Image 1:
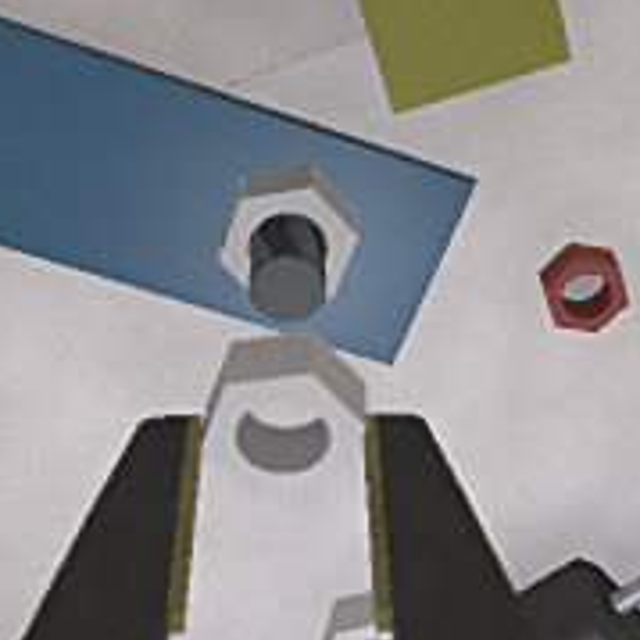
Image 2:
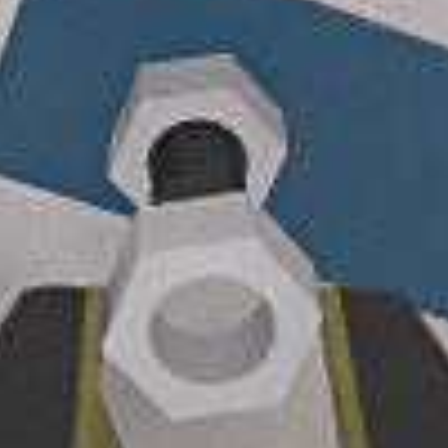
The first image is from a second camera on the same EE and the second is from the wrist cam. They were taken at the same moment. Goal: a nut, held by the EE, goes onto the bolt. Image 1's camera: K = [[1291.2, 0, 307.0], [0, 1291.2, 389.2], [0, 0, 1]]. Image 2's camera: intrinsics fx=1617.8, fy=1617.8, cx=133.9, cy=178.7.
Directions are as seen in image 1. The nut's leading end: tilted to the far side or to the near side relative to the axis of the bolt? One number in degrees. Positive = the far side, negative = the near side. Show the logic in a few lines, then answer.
Leading end at (285, 391)
10 mm back along its center line: (282, 437)
If it were straight, that would be at (285, 433)
The difference has a component of 4.1 px to the far side
At about 6.26 px/mm, that's 4.1 / 6.26 = 0.7 mm
Its rear end leans asin(0.7 / 10) = 4° that way, so its leading end points to the near side
Answer: -4
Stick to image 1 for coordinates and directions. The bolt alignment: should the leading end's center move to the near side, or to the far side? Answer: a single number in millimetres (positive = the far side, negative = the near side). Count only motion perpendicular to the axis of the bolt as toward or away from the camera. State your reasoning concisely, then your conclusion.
Image 1: leading end at (285, 391), bolt at (287, 289)
Image 2: leading end at (206, 280), bolt at (199, 220)
Let g be the gap along the axis, d the offset away from image 1's camera, and s the offset to the right in image 1
s ≈ 0.0 mm
In image 1 it looks 14.0 mm out along the axis: 0.48 g + 0.88 d = 14.0
In image 2 it looks 6.2 mm out along the axis: 0.52 g - 0.85 d - 0.07 s = 6.2
Solving: g = 20.1 mm, d = 5.0 mm
Answer: -5.0
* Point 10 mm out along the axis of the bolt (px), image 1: (286, 323)
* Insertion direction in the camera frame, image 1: [-0.01, -0.54, 0.84]
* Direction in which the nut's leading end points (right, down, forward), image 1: [0.03, -0.60, 0.80]
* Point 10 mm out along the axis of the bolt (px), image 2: (201, 267)
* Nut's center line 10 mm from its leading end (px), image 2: (212, 330)
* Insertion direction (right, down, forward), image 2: [0.01, -0.50, 0.87]
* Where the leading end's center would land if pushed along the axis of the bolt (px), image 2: (202, 183)
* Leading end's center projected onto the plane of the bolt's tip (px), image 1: (286, 319)
